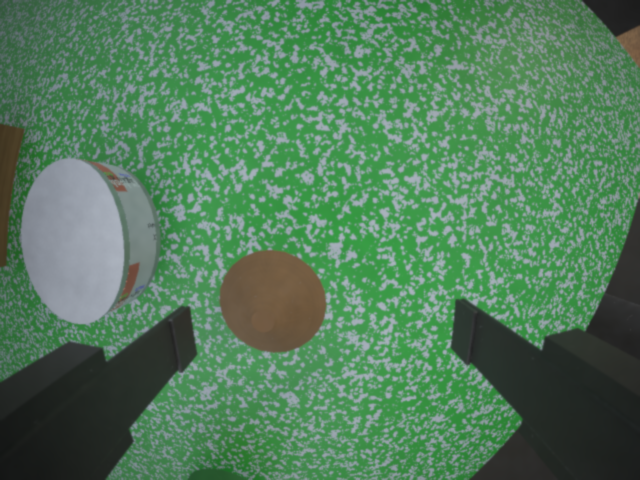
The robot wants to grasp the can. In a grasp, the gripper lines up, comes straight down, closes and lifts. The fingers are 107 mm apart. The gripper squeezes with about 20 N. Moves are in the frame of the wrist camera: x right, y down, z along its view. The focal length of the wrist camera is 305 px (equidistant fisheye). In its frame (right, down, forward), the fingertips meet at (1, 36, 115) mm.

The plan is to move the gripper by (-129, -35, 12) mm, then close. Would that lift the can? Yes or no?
Yes

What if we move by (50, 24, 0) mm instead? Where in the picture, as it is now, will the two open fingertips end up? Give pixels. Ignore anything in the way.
(315, 388) and (535, 359)

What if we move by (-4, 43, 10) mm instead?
(203, 406) and (426, 403)

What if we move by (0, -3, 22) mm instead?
(211, 313) and (434, 307)
